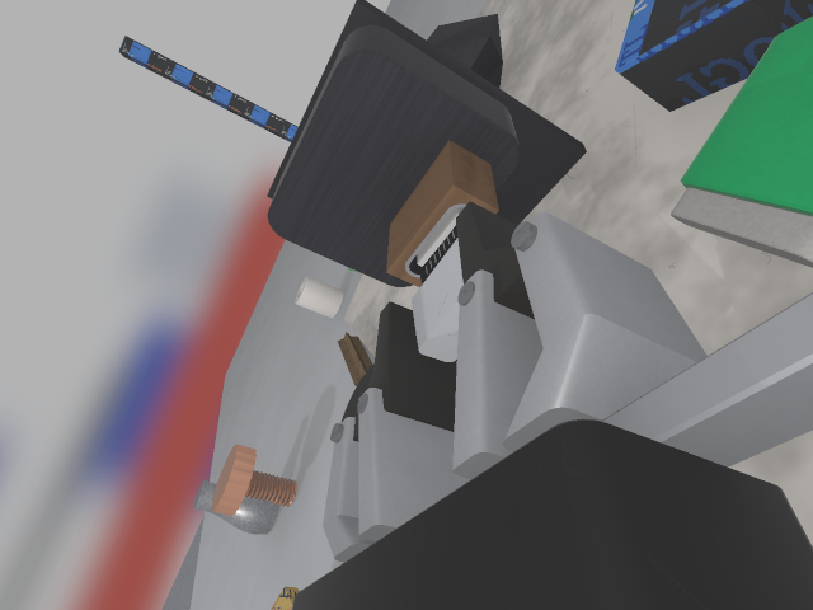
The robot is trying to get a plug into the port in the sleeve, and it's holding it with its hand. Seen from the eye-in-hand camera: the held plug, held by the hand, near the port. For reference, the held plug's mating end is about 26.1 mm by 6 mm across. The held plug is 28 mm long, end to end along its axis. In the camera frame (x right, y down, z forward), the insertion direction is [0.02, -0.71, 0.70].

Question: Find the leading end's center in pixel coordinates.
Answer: (449, 248)

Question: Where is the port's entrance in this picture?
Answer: (439, 243)

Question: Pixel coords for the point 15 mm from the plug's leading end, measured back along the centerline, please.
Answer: (458, 283)

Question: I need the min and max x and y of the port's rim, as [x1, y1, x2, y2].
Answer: [405, 204, 477, 277]

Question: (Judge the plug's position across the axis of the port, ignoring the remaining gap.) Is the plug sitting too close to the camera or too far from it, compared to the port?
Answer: Too far

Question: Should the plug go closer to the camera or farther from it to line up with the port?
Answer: Closer

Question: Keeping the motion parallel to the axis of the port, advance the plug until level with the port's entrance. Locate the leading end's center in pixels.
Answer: (449, 245)

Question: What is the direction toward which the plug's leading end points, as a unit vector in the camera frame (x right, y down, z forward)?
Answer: [-0.09, -0.67, 0.73]

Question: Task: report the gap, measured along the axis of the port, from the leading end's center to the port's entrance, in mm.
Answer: 1.4 mm

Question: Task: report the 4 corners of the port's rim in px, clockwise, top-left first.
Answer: (456, 204), (477, 215), (424, 277), (405, 268)

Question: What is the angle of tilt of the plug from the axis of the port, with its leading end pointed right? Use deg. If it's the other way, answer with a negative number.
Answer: -6

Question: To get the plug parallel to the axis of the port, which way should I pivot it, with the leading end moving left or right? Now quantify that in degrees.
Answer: right, 6 degrees

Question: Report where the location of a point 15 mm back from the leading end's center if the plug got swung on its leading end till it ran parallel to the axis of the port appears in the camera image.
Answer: (452, 286)
